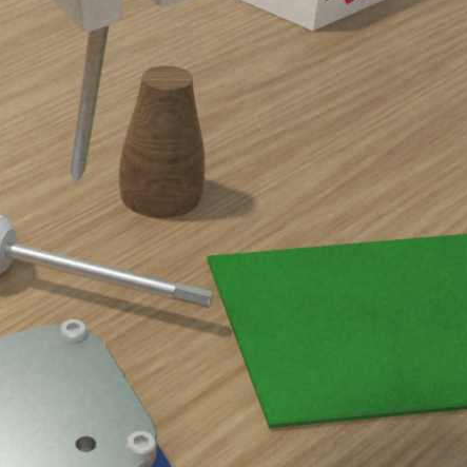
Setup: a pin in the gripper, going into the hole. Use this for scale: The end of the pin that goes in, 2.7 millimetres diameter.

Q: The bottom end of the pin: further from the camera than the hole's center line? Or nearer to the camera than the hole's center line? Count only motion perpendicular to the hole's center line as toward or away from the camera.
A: further

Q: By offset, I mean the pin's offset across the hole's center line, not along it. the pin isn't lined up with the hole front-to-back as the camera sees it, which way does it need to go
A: forward, toward the camera

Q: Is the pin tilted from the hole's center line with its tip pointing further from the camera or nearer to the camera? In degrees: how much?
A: 16° further

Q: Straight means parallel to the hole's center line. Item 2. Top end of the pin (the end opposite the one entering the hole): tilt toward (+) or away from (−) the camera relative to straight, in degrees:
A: 16°

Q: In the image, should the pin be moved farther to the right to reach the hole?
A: Yes

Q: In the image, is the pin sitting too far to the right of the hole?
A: No

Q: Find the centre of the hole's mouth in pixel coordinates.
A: (85, 444)

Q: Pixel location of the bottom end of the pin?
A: (75, 184)

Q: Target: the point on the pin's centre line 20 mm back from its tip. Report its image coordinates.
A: (88, 98)

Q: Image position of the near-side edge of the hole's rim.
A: (85, 452)

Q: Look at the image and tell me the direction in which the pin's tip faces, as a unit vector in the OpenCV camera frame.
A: [-0.08, 0.55, 0.83]

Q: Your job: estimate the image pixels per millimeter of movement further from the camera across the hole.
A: 3.7

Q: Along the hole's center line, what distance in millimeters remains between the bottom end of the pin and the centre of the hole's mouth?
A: 61 mm

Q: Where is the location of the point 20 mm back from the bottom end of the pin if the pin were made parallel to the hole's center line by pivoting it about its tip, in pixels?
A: (73, 75)
